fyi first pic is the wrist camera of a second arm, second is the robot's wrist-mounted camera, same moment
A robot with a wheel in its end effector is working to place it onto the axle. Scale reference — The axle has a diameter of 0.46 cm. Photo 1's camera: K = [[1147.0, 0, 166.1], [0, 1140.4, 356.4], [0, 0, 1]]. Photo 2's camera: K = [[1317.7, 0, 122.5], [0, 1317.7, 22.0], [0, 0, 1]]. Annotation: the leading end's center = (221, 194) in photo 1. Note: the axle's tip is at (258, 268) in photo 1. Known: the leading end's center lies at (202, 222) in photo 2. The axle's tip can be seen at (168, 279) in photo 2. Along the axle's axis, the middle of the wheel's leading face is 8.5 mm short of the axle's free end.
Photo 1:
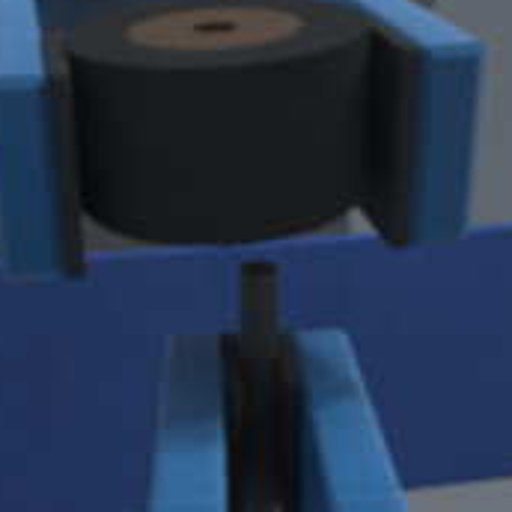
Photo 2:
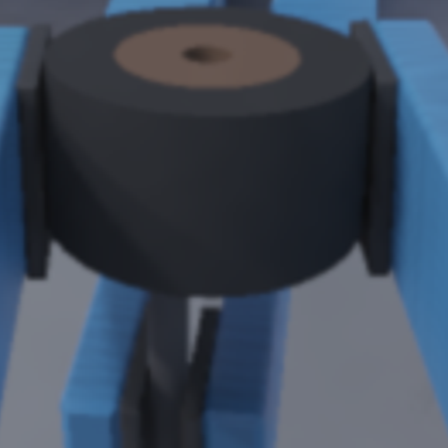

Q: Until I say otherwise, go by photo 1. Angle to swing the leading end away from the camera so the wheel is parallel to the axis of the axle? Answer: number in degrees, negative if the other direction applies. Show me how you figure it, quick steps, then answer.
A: If it were straight, the wheel would be seen about 70° from end-on
It's seen about 70° from end-on
Its rear end leans 70 - 70 = 0°
Answer: 0
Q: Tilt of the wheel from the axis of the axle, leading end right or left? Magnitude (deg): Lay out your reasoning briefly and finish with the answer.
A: Leading end at (221, 194)
10 mm back along its center line: (217, 109)
If it were straight, that would be at (219, 109)
The difference has a component of 2.2 px left
At about 8.97 px/mm, that's 2.2 / 8.97 = 0.2 mm
Its rear end leans asin(0.2 / 10) = 1° that way, so its leading end points right
Answer: 1 degree right
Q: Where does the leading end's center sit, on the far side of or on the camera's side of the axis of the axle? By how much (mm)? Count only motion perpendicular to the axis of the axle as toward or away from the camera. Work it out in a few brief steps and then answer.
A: Photo 1: leading end at (221, 194), axle at (258, 268)
Photo 2: leading end at (202, 222), axle at (168, 279)
Let g be the gap along the axis, d the offset away from photo 1's camera, and s the offset to the right in photo 1
s ≈ -4.2 mm
In photo 1 it looks 8.7 mm out along the axis: 0.91 g + 0.4 d + 0.01 s = 8.7
In photo 2 it looks 5.9 mm out along the axis: 0.87 g - 0.48 d + 0.09 s = 5.9
Solving: g = 8.5 mm, d = 2.4 mm
Answer: 2.4 mm to the far side
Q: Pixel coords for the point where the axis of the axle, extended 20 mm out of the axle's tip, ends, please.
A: (257, 100)
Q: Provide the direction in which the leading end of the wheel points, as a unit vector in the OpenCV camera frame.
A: [0.07, 0.88, 0.47]
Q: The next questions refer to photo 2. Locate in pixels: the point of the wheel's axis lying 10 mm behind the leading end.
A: (204, 136)
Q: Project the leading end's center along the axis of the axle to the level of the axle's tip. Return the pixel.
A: (202, 293)
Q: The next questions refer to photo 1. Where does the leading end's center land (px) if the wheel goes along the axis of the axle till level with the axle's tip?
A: (222, 260)
